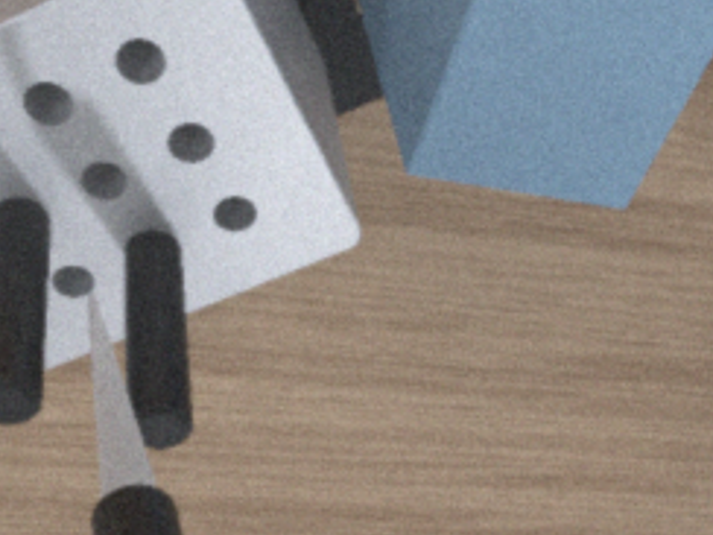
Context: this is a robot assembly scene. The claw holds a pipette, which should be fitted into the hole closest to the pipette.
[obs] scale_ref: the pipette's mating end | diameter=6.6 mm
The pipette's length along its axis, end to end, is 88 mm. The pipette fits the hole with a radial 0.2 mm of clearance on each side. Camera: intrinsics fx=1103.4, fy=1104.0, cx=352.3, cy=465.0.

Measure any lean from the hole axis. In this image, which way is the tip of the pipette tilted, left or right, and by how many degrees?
Left, 6 degrees
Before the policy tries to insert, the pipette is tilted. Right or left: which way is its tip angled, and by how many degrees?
Left, 6 degrees
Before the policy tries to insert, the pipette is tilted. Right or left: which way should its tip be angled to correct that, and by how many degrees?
Right, 6 degrees
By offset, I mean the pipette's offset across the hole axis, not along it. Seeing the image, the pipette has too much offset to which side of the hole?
The left
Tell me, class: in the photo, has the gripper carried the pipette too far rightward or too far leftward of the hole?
It has carried it too far leftward.
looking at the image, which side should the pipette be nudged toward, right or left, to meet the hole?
right
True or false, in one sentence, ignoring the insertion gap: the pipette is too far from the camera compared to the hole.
True, it is too far from the camera.
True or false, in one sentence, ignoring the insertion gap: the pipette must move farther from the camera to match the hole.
False, it must not move farther from the camera.
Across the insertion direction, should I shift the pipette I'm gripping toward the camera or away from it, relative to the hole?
I should shift it toward the camera.
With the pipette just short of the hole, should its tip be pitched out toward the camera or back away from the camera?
Out toward the camera
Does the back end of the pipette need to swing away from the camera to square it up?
Yes
